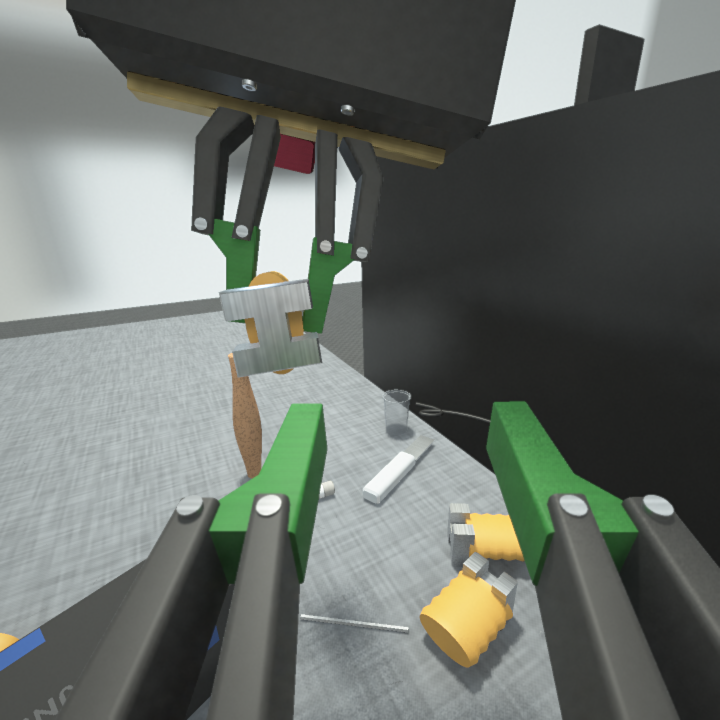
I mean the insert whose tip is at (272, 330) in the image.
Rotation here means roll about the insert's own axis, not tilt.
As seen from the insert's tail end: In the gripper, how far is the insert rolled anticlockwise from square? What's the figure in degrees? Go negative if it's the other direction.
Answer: -17
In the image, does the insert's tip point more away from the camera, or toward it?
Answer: Toward
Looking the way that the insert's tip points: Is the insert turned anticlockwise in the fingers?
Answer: No
